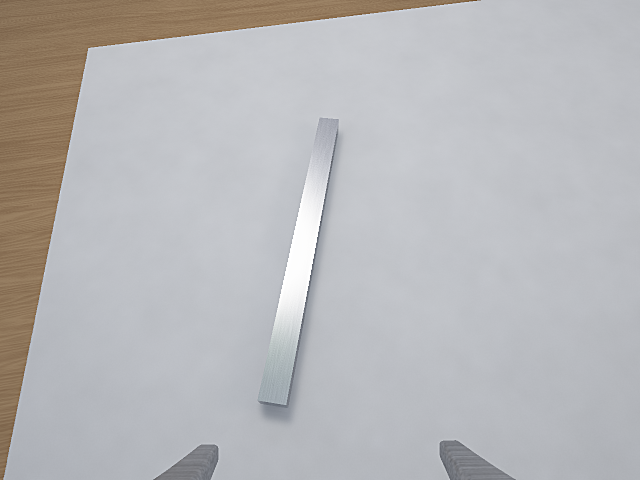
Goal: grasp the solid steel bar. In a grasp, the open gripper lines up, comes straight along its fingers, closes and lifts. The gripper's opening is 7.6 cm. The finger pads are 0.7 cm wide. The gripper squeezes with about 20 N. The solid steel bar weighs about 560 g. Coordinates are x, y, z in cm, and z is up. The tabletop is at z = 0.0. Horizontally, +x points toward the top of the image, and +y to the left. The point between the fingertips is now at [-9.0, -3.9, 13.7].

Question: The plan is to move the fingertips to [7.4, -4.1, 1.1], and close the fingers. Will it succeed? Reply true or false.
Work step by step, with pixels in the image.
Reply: Open fingertips: [283, 235] and [375, 233]
Their height above the table: 1.1 cm
Way in: clear.
The fingers overlap it by 0.6 cm from their tips.
Width at the pads: 1.9 cm
Once gripped, the pads press on it about 5° from head-on.
Weight: about 560 g
Center of mass: [306, 236]
The pads can hold that.
Answer: true

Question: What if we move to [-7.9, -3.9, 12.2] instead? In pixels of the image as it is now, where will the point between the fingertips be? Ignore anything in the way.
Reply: [328, 421]

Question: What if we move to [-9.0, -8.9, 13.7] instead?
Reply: [473, 450]
